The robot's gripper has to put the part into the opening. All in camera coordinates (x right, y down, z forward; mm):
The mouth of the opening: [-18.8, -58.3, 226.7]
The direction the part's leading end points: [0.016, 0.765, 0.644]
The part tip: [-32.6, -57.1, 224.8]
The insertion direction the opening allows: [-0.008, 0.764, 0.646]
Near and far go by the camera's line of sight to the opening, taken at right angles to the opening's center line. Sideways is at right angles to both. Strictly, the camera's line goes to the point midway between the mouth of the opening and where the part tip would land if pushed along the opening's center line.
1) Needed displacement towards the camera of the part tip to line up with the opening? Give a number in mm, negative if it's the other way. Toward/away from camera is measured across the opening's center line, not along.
-0.6

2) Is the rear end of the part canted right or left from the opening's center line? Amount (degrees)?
1° left

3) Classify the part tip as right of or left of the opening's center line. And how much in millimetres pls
14.0 mm left

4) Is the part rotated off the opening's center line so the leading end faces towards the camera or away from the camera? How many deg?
0°
